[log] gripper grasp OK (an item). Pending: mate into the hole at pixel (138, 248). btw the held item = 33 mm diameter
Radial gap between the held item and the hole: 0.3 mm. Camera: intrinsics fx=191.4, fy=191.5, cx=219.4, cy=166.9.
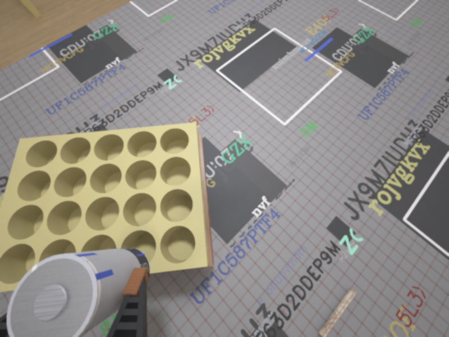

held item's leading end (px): [125, 273]
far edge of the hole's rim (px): [120, 252]
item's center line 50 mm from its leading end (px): [73, 293]
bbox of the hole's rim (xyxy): [120, 230, 156, 268]
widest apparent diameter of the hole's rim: 40 px
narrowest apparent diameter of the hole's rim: 34 px
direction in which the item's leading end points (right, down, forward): [0.00, 0.35, 0.94]
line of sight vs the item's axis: 25 degrees
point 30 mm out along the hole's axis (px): [123, 250]
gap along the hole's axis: 50.7 mm
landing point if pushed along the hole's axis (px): [150, 264]
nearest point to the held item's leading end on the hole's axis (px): [109, 252]
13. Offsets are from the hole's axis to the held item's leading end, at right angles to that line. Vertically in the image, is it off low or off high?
Low
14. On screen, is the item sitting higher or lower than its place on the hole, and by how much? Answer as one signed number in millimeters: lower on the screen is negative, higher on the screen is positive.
-16.1 mm
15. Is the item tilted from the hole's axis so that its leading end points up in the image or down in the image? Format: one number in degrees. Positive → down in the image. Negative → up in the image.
0
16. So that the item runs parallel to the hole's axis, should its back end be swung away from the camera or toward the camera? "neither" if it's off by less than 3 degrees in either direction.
neither
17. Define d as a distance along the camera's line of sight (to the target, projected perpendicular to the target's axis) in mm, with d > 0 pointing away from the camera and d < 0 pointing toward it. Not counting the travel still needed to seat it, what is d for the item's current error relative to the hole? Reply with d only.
-10.2
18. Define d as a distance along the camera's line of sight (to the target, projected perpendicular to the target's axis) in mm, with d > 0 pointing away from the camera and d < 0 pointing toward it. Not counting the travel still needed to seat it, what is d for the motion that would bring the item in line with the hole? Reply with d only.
10.2
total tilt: 0 degrees
